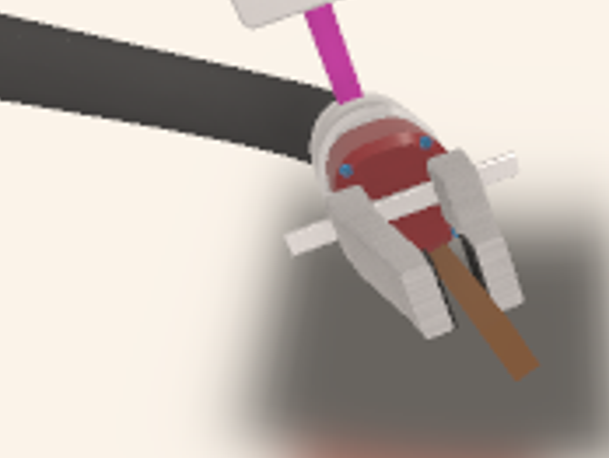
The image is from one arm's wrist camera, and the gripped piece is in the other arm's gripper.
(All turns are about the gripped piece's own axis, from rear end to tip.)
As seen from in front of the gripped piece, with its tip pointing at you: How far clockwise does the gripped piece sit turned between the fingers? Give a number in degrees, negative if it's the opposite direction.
-15
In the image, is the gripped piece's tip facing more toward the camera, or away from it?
Toward
